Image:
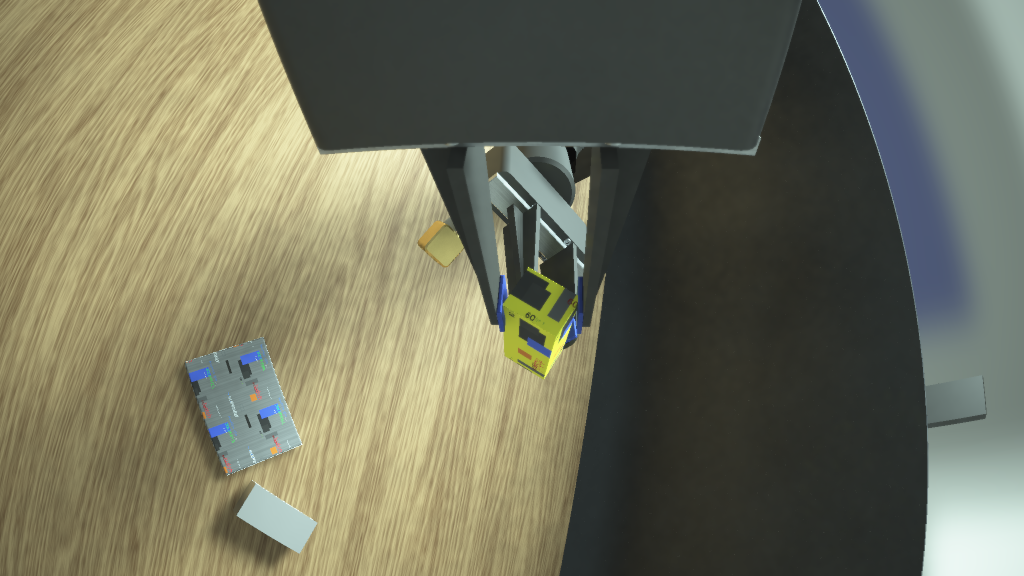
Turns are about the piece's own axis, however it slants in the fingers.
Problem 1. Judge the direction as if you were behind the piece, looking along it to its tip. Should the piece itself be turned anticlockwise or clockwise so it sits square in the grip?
anticlockwise

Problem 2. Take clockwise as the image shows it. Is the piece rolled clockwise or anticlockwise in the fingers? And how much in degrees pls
clockwise, 29°
